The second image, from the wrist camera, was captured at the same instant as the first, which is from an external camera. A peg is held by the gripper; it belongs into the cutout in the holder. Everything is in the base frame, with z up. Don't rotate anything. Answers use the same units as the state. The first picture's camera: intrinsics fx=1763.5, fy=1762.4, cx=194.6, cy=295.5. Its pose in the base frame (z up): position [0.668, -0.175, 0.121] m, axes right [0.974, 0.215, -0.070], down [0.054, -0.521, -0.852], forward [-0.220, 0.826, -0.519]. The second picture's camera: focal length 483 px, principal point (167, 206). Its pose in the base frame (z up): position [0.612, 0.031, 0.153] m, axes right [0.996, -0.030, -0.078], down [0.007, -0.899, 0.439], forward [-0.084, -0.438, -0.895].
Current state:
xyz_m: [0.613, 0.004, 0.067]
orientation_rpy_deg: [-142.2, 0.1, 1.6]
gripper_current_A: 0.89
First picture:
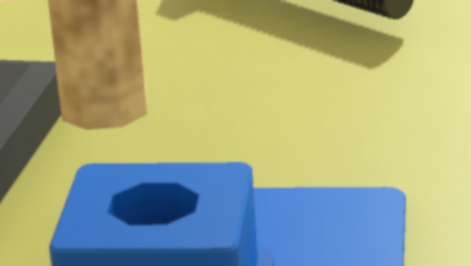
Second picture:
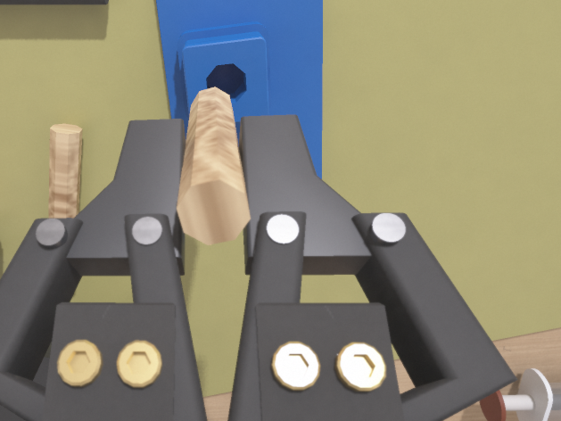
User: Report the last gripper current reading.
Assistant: 0.89 A

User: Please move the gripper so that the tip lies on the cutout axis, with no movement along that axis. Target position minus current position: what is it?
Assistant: [0.004, 0.003, 0.000]
